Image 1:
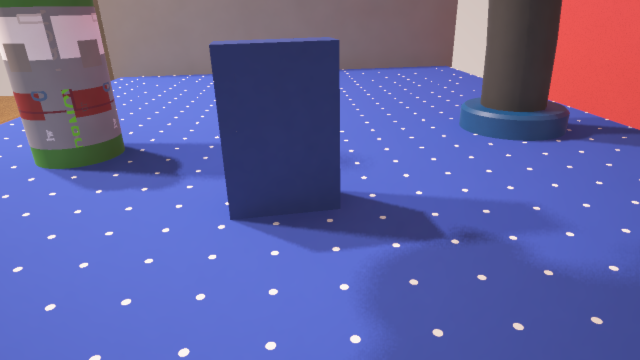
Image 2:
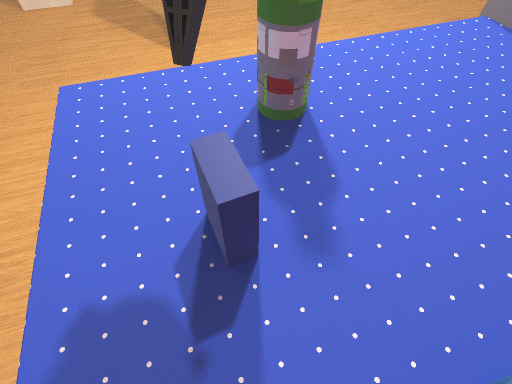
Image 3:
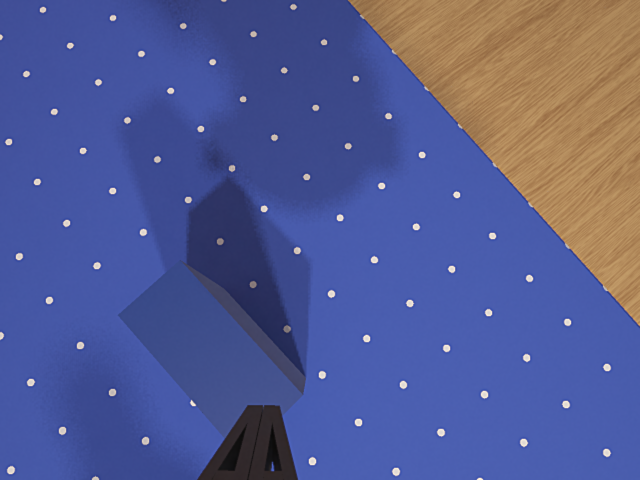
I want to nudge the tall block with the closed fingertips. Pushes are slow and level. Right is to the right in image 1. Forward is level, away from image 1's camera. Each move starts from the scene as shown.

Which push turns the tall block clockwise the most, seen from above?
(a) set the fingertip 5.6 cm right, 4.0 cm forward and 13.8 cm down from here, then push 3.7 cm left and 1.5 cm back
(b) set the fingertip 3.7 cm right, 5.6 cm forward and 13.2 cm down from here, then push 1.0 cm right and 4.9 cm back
(b)

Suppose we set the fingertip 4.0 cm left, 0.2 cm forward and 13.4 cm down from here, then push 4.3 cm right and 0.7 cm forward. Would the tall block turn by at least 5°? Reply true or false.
false

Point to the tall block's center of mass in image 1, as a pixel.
(279, 128)

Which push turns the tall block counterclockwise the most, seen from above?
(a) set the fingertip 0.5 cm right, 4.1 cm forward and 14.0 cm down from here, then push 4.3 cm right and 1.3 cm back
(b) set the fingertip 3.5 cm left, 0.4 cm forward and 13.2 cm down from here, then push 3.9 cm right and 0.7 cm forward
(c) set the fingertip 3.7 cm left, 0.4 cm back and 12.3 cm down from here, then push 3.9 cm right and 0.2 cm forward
(c)

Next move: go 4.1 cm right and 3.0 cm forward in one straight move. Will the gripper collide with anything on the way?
No

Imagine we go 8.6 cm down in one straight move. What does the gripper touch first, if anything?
The tall block
